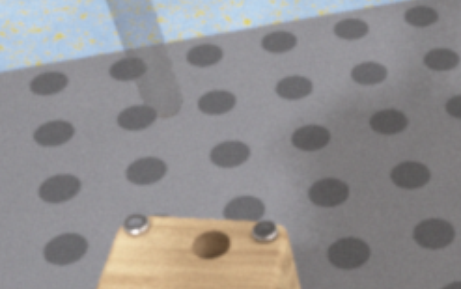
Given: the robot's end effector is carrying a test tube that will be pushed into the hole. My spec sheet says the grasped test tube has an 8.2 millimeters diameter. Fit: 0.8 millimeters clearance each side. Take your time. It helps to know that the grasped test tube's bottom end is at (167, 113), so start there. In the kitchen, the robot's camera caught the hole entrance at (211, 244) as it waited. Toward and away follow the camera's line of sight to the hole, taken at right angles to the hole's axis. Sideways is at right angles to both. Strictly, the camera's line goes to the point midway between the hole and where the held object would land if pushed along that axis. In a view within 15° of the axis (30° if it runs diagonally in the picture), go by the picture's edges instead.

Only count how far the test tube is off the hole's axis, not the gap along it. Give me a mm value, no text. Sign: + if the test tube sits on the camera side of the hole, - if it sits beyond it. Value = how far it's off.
-2.9
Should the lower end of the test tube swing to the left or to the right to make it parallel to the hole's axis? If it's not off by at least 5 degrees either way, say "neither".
neither
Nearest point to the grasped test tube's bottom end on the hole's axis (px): (169, 122)
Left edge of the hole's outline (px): (192, 250)
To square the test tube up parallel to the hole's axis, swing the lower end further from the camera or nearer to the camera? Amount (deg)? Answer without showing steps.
Further, 2 degrees
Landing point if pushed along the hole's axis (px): (209, 236)
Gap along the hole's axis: 39.3 mm
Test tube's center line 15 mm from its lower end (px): (147, 54)
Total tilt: 2 degrees
